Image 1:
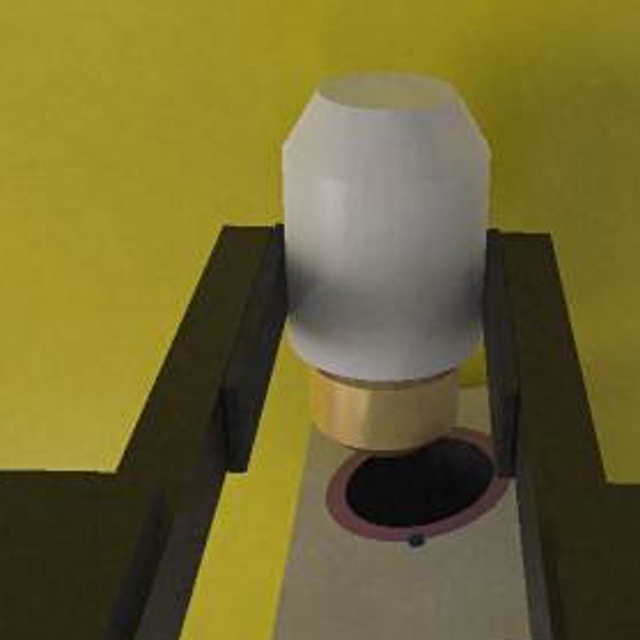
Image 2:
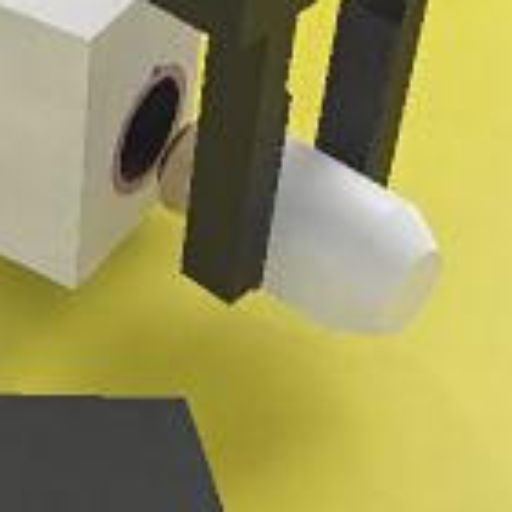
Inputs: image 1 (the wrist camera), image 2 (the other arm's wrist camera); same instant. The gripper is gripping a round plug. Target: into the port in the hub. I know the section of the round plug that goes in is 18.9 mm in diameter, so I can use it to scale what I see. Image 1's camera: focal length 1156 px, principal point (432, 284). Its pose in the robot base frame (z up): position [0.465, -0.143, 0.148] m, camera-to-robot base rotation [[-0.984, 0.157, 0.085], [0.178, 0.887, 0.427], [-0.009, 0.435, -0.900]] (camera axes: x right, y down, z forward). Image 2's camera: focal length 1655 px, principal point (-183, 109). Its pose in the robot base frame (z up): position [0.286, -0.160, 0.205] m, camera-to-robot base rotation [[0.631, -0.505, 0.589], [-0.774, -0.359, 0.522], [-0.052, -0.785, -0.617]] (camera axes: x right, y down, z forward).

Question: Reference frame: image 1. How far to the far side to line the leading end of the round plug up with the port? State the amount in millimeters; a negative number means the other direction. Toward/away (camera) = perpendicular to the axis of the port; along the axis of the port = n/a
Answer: -6
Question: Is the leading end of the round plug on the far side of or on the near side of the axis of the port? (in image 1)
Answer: far side
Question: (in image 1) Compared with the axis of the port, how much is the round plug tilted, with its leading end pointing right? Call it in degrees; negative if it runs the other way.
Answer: -12
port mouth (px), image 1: (419, 479)
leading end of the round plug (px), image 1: (384, 428)
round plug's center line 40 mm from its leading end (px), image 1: (386, 131)
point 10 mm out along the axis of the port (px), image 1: (404, 413)
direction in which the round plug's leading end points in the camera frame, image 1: [-0.02, 0.90, 0.43]
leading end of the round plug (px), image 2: (184, 154)
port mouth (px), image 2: (149, 130)
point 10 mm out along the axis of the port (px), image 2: (203, 152)
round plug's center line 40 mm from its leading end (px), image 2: (383, 277)
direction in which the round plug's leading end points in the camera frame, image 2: [-0.63, -0.46, 0.63]
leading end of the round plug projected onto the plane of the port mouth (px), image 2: (158, 143)
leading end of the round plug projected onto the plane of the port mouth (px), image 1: (392, 459)
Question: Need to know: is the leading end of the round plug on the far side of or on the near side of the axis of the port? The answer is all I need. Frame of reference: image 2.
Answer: far side
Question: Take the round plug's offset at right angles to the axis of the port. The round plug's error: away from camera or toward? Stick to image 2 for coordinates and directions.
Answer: Away from the camera.
